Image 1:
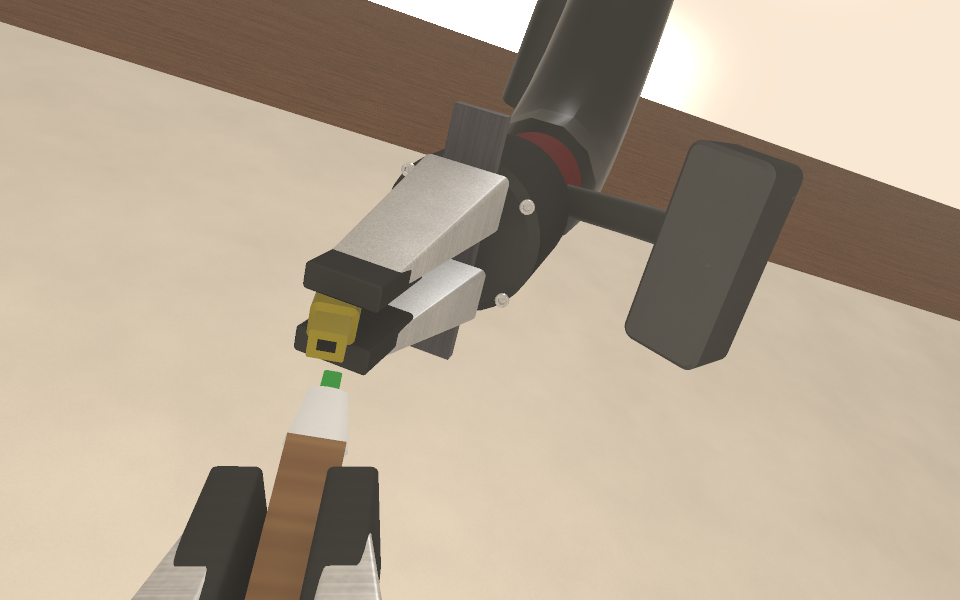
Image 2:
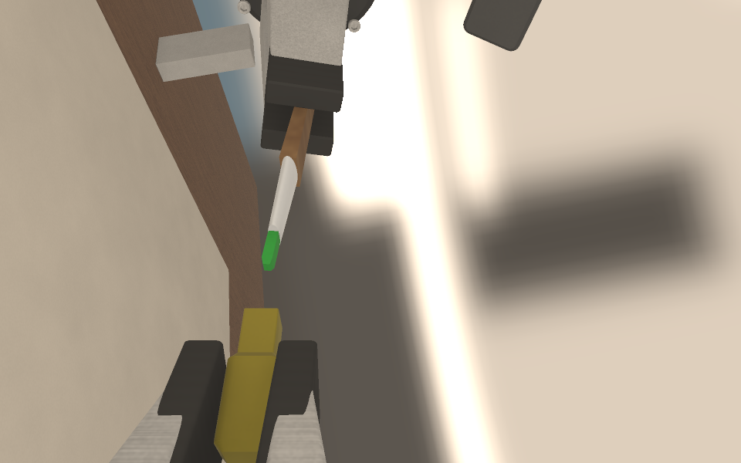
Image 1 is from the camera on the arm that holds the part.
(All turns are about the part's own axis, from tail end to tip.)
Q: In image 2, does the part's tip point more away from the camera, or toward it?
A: Toward

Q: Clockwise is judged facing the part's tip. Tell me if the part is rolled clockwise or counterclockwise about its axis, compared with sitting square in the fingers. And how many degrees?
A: 11° counterclockwise
